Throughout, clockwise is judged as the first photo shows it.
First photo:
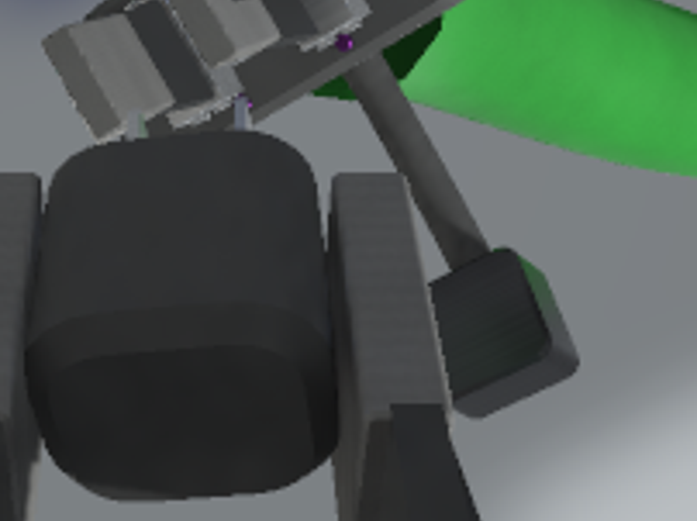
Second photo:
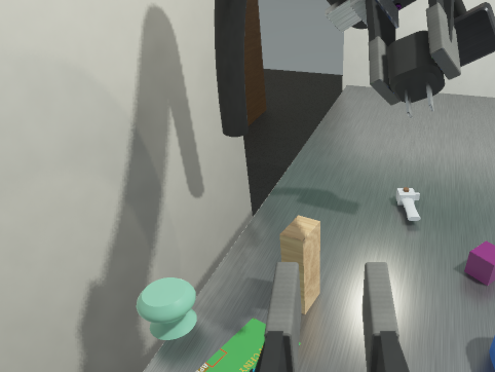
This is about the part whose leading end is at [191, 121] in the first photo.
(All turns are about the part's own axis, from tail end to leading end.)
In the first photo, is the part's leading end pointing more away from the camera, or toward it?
Away

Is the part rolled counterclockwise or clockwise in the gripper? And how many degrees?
Counterclockwise, 8.7°
